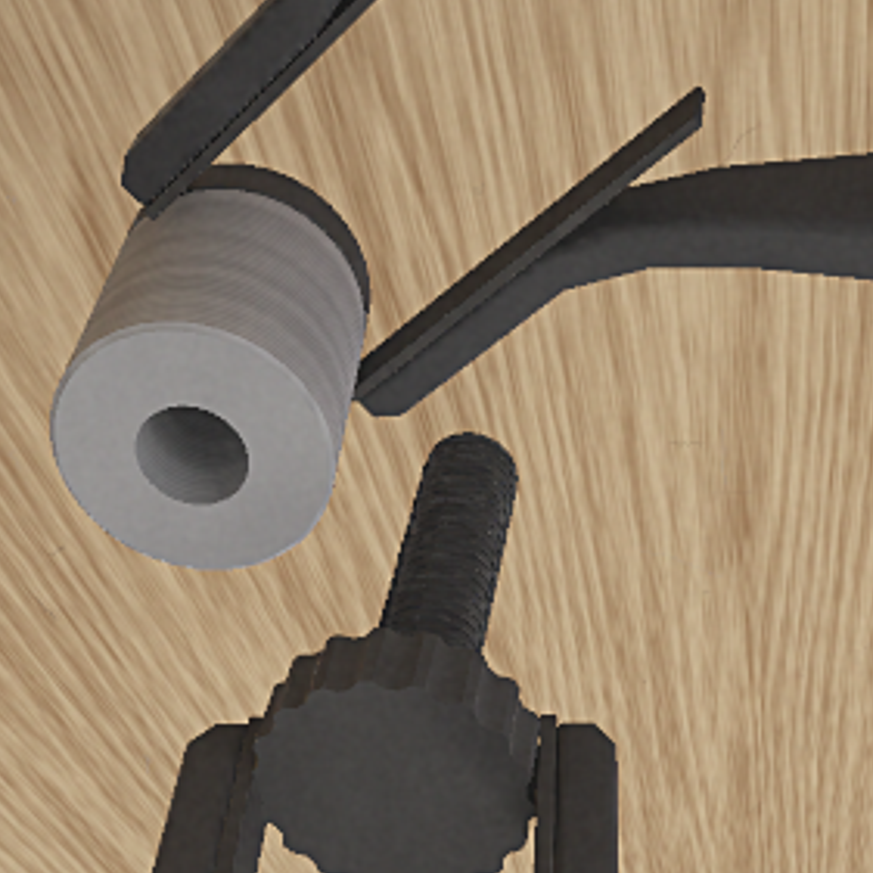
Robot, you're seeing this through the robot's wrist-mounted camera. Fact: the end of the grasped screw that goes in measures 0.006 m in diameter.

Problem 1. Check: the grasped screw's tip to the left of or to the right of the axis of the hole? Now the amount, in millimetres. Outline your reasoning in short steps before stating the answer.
Tip at (472, 471), hole at (192, 456)
Gap along the axis ≈ 1.1 mm
Pushed straight in, it lands at (473, 462)
Its miss has a component of 276.1 px to the right
Scale that way ≈ 16.18 px/mm
Offset = 276.1 / 16.18 = 17.1 mm
=> right, 17.1 mm

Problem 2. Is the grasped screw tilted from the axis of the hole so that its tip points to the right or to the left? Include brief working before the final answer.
Tip at (472, 471)
30 mm back along its center line: (392, 795)
If it were straight, that would be at (438, 797)
The difference has a component of 45.2 px to the left
At about 20.13 px/mm, that's 45.2 / 20.13 = 2.2 mm
Its back end leans asin(2.2 / 30) = 4° that way, so its tip points to the right
=> right

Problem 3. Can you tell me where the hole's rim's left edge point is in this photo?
(135, 442)

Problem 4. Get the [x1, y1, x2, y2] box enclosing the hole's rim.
[135, 406, 248, 504]

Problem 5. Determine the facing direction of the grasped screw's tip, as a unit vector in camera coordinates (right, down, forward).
[0.09, -0.69, 0.71]

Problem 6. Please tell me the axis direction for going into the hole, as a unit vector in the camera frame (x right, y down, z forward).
[0.02, -0.70, 0.72]

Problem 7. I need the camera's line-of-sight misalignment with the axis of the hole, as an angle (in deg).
34°
